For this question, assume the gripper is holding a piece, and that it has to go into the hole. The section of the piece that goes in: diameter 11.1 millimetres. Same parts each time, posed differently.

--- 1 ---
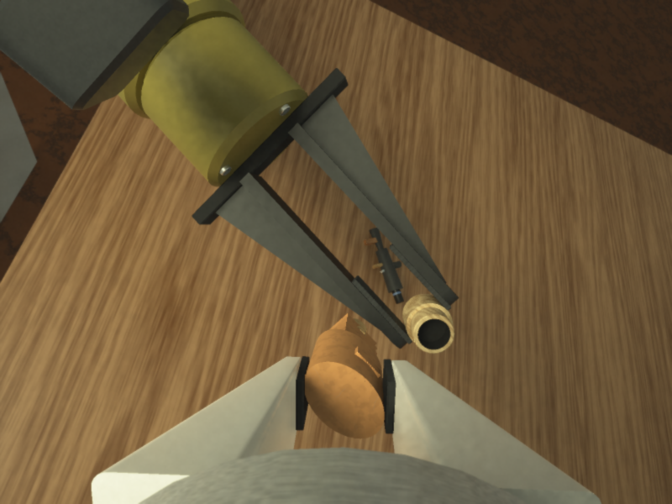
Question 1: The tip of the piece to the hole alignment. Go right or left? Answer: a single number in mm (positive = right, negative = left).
29.8
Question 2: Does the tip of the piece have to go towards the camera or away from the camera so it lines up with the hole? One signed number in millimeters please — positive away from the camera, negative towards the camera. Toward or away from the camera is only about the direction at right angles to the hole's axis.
9.9
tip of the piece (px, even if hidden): (352, 329)

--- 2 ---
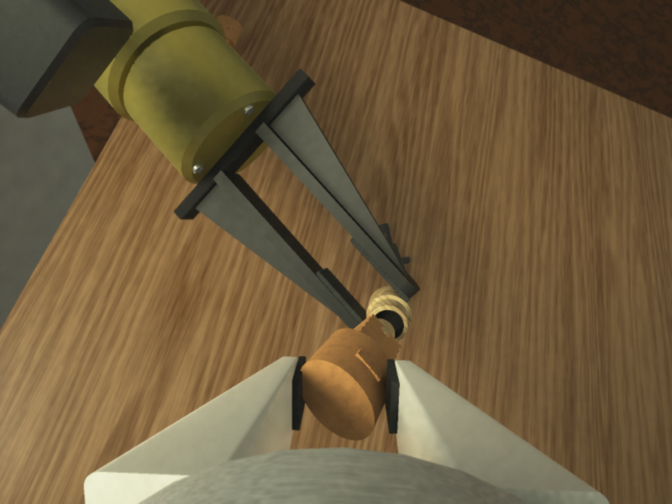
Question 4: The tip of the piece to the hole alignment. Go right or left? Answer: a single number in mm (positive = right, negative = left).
2.0
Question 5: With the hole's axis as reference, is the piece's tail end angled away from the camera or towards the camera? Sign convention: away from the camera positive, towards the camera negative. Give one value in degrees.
2
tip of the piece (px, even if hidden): (382, 330)

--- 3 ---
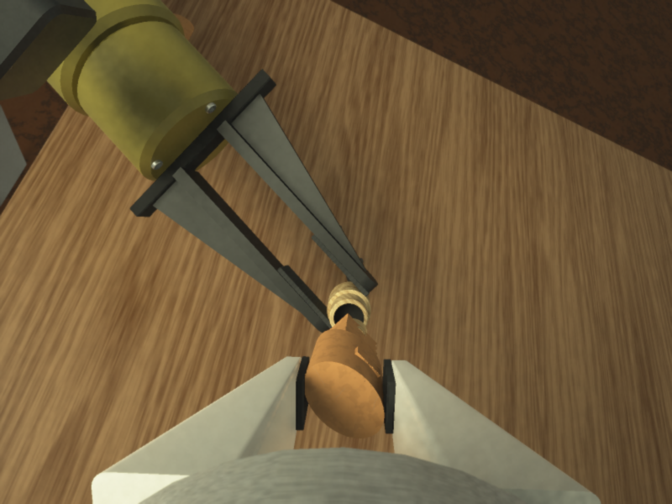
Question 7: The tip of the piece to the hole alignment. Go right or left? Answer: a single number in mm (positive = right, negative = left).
-1.7
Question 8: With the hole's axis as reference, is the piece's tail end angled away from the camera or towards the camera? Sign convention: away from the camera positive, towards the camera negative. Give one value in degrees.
1
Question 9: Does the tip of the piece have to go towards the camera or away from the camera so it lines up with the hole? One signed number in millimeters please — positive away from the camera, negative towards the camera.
-1.1
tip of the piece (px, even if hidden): (352, 329)
